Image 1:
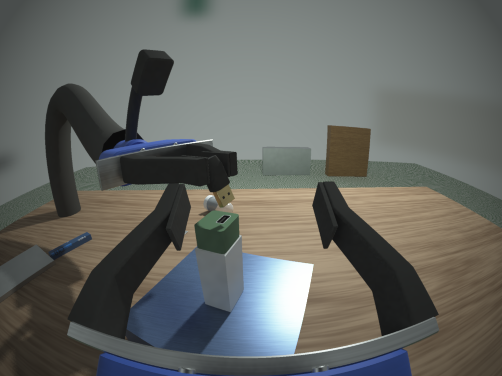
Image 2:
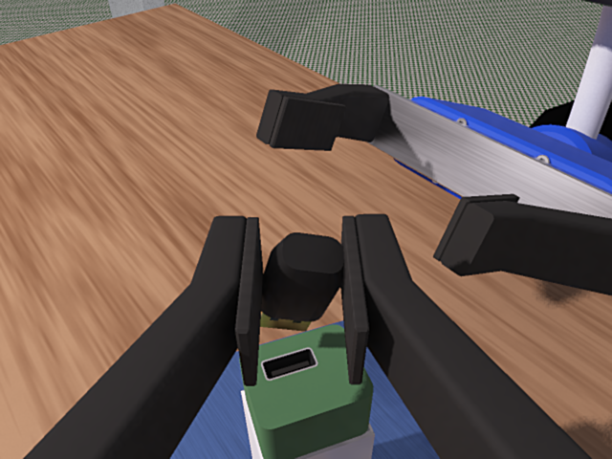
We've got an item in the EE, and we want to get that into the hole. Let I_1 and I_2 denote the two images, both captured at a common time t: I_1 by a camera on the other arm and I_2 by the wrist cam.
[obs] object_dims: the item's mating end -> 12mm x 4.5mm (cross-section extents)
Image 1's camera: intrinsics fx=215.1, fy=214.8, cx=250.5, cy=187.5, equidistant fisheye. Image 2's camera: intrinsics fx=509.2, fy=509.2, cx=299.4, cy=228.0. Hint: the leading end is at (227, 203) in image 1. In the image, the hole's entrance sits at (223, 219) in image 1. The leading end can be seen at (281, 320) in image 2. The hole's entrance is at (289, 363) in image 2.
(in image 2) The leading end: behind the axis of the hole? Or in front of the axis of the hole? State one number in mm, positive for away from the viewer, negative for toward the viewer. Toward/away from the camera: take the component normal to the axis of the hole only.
3.5
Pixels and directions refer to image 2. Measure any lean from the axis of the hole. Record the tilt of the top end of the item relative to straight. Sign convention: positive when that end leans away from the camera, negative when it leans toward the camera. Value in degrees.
-17°
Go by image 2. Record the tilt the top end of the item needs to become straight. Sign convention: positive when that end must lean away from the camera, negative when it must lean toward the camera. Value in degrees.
17°
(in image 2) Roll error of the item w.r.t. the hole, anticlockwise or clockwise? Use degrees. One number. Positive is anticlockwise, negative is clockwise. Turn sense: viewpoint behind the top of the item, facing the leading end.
-19
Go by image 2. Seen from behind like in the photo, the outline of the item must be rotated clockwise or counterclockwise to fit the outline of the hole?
counterclockwise
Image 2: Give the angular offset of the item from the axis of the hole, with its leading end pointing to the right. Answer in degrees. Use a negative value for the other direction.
-12
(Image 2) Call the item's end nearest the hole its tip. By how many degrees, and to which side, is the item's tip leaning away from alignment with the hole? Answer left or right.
12 degrees, left
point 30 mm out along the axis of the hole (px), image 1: (221, 178)
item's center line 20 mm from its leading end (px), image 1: (215, 176)
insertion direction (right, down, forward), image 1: [0.01, 0.95, 0.31]
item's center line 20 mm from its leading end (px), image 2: (299, 283)
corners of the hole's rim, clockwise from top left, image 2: (261, 362), (309, 348), (317, 364), (267, 379)
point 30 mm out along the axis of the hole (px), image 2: (284, 280)
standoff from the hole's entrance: 12.6 mm
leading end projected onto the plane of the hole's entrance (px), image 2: (283, 352)
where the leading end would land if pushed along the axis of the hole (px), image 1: (228, 219)
